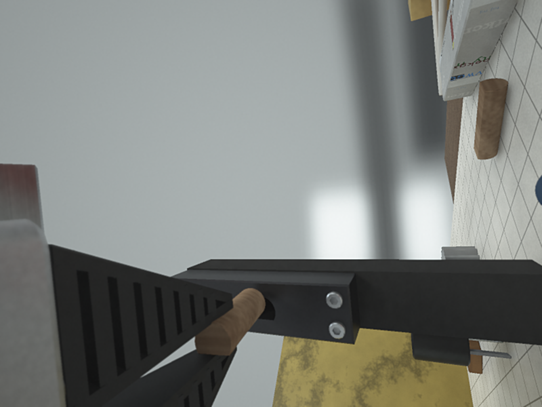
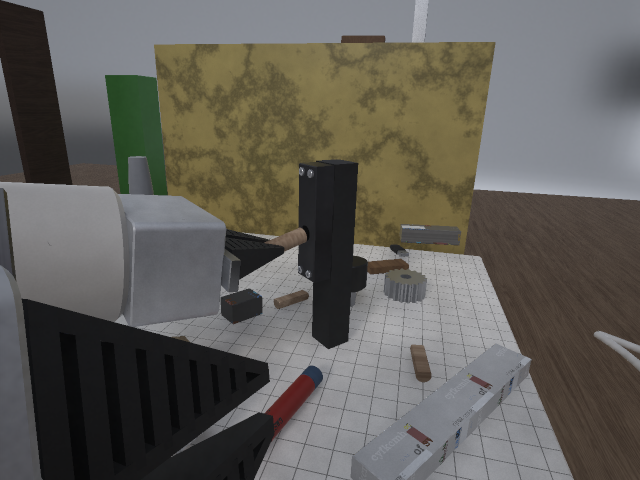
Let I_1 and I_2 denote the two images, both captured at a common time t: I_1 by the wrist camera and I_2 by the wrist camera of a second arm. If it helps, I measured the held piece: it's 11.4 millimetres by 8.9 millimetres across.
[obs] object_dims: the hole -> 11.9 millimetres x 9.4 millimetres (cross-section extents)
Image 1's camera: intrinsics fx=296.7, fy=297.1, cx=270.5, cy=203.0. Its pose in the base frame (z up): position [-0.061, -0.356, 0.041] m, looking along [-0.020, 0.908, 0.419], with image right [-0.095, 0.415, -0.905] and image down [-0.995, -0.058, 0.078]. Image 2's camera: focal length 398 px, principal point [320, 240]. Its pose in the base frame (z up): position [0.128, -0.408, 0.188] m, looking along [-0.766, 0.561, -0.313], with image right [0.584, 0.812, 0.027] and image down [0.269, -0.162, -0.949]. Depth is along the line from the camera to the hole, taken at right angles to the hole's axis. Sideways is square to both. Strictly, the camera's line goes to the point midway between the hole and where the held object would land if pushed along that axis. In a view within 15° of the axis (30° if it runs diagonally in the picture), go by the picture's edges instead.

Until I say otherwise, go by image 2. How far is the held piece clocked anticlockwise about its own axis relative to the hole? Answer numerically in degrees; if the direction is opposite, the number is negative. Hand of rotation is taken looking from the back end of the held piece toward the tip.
-0.5
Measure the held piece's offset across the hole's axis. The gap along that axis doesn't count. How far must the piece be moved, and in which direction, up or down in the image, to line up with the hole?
0.9 mm up
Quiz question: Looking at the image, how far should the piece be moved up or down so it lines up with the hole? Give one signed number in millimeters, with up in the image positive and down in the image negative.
+0.9 mm
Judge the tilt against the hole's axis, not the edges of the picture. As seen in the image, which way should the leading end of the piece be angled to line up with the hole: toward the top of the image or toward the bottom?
bottom
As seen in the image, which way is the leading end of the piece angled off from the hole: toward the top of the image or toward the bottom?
top
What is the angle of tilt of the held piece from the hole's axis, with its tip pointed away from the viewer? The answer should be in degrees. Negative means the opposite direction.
-1.3
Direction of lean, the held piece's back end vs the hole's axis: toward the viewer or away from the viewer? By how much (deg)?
Away, 1.3°
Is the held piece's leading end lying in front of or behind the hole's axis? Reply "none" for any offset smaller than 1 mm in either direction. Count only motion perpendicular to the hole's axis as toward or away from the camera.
In front
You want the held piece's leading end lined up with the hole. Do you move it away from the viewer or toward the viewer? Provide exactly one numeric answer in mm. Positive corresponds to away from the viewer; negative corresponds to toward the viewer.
5.7
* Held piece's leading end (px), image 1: [251, 302]
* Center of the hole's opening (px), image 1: [262, 311]
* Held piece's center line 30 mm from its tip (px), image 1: [220, 334]
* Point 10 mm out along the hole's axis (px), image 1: [250, 321]
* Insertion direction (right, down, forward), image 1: [0.42, -0.06, 0.91]
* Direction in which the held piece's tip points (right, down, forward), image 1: [0.24, 0.01, 0.97]
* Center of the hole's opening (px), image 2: [305, 233]
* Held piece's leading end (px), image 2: [302, 234]
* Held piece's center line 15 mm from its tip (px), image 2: [285, 242]
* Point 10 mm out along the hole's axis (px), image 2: [293, 235]
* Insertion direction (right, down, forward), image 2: [0.81, -0.16, 0.56]
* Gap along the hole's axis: 6.2 mm
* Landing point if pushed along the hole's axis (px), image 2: [309, 233]
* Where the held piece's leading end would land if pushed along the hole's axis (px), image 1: [258, 297]
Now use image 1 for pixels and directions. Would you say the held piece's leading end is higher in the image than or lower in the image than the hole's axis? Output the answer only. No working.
Higher
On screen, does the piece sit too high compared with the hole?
Yes
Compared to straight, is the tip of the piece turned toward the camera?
No
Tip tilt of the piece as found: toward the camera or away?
As found, the tip is tilted 10.5° away from the camera.
